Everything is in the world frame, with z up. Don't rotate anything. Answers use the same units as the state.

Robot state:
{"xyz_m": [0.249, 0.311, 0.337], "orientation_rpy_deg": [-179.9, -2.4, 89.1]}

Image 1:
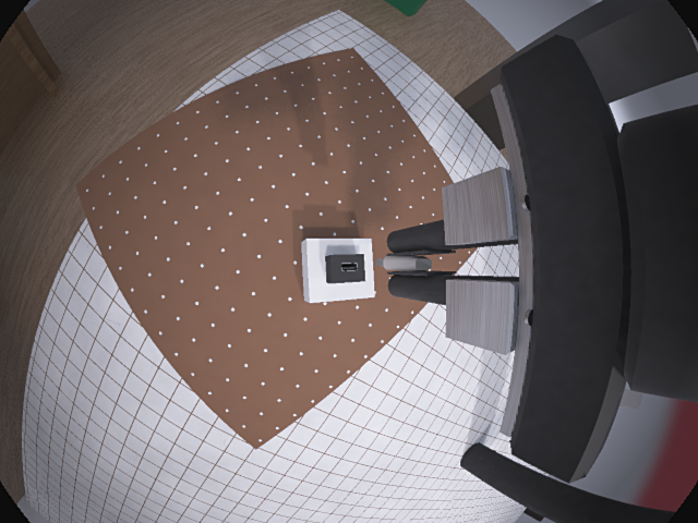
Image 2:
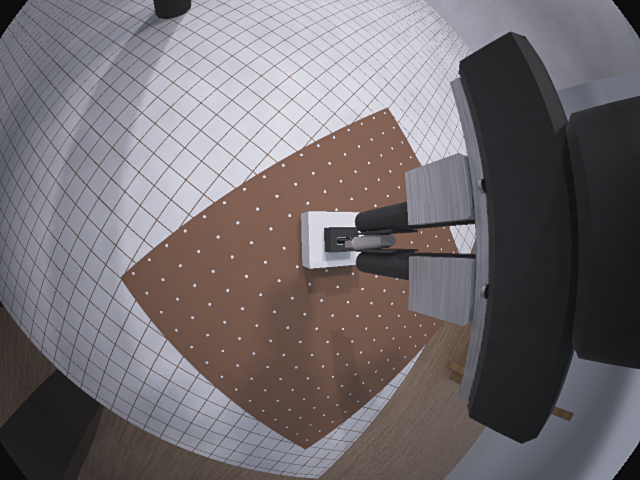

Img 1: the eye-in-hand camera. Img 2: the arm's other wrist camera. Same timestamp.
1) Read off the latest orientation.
[-179.9, -2.4, 89.1]
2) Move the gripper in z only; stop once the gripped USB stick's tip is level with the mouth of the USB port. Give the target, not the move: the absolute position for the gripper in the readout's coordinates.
[0.249, 0.311, 0.304]
